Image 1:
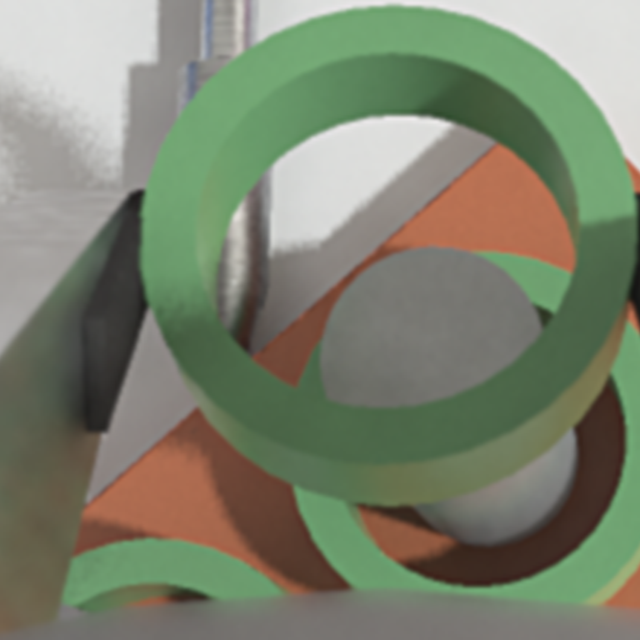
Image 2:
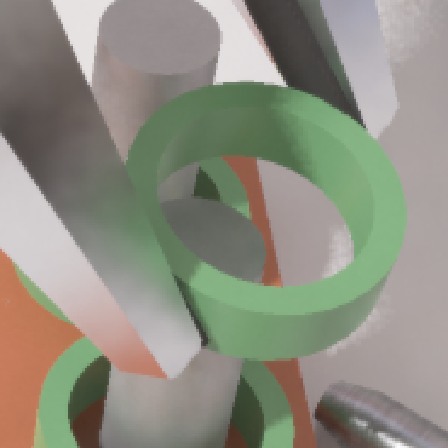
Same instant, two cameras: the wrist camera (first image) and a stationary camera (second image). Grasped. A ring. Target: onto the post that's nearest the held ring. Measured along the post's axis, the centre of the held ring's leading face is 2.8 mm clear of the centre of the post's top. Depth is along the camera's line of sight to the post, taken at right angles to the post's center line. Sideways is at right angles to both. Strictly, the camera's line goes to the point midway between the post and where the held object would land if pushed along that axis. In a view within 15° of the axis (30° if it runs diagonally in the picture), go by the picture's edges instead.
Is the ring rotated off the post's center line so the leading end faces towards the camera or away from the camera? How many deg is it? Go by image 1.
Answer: Towards, 4°

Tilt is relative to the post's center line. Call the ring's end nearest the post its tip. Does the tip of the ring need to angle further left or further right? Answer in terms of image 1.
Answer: Further right

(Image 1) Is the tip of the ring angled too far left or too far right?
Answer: Too far left

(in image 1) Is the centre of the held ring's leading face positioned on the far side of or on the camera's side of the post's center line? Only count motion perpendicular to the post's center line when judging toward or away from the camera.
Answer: Far side

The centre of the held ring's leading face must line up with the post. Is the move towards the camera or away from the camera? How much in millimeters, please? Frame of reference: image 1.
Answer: Towards, 6.3 mm
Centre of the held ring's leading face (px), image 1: (395, 278)
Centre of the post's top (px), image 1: (432, 355)
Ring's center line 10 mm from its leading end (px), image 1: (387, 229)
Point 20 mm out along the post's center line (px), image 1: (398, 295)
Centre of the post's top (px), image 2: (199, 246)
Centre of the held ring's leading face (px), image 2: (248, 242)
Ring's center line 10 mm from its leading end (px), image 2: (263, 199)
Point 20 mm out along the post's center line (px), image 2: (219, 142)
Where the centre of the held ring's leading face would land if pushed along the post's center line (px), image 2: (245, 256)
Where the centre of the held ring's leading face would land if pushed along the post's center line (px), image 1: (400, 286)

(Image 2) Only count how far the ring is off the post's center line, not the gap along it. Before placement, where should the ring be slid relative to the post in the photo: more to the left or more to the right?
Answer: It should be slid more to the left.

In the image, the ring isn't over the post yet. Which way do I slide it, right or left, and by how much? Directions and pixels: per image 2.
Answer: Left, 6.3 mm

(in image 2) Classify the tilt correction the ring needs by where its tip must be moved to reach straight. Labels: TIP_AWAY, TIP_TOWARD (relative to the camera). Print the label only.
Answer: TIP_TOWARD

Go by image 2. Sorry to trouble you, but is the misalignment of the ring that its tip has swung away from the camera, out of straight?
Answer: Yes
